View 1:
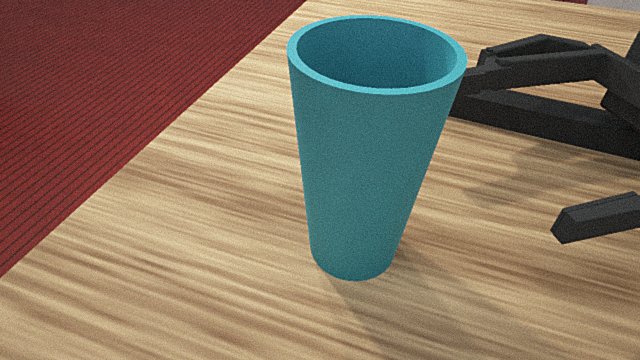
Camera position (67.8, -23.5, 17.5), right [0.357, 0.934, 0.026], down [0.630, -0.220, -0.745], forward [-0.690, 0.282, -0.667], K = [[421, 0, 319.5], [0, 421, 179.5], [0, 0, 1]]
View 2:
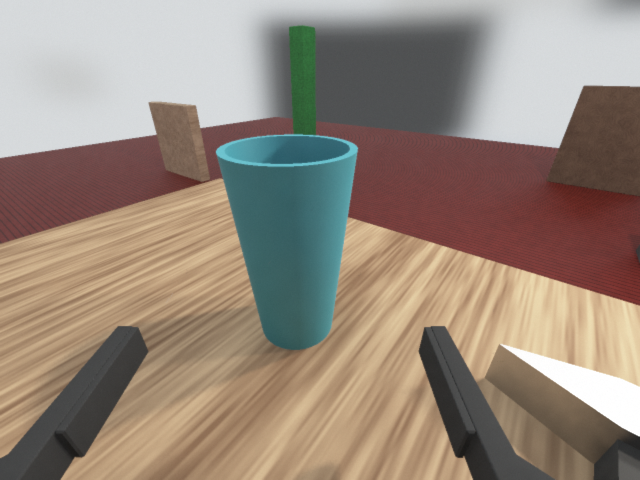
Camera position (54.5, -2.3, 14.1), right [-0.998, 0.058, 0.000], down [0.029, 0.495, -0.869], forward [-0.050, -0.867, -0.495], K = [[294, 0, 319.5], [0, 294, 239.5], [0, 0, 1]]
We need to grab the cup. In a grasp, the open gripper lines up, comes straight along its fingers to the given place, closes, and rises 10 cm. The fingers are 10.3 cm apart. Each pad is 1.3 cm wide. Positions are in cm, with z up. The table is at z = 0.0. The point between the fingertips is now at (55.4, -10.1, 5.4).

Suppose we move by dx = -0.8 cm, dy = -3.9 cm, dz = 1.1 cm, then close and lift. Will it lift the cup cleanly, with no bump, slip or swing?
No
